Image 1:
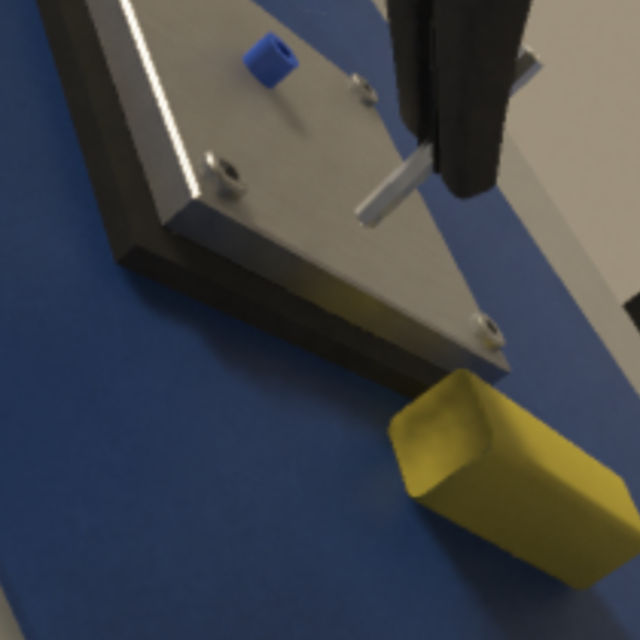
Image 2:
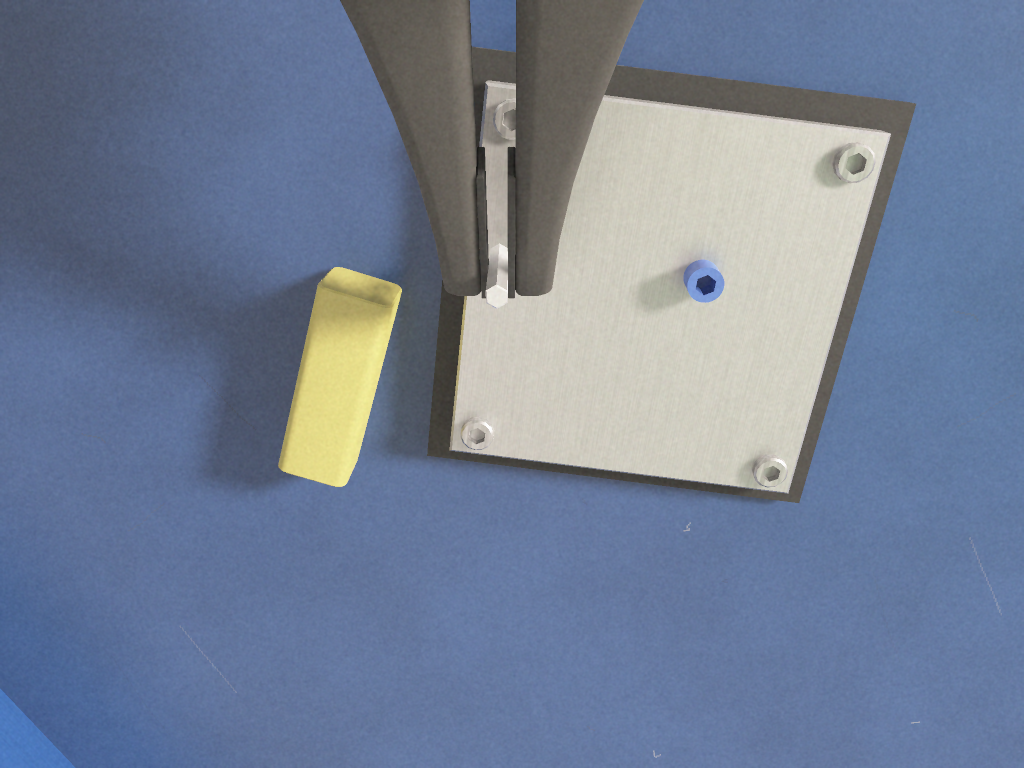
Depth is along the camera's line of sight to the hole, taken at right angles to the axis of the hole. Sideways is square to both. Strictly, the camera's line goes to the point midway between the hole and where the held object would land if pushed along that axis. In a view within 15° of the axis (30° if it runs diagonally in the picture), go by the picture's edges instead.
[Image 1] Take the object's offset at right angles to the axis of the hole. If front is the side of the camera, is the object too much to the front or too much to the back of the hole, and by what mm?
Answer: Too much to the front, 28.3 mm.
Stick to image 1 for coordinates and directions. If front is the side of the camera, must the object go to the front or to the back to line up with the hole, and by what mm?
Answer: To the back, 28.3 mm.
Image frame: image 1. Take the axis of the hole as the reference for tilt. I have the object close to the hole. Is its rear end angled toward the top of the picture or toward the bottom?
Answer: Top
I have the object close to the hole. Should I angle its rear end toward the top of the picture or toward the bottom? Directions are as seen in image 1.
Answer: Bottom
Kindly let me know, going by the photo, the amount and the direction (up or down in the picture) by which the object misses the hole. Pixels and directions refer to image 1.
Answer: Down, 25.6 mm
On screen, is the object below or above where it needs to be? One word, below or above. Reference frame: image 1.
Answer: below
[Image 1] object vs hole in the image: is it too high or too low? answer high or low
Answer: low
